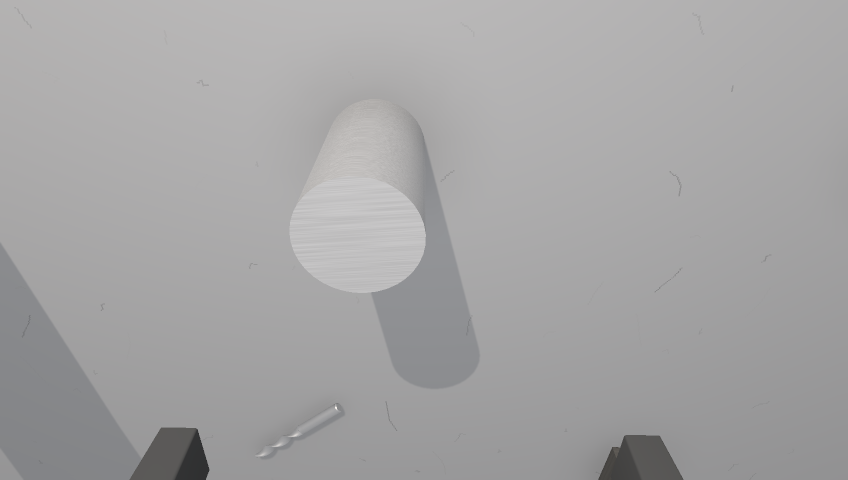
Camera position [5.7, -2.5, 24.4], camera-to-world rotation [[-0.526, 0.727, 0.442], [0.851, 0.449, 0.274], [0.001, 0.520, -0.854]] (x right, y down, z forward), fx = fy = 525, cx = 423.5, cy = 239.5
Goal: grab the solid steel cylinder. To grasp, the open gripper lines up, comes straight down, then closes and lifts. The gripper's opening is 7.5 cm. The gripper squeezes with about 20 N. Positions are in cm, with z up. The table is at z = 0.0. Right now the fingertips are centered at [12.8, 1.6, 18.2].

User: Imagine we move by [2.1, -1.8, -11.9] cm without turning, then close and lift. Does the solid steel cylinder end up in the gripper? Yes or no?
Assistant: Yes

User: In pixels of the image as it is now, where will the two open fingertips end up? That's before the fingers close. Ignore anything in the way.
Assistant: [250, 195] and [447, 199]
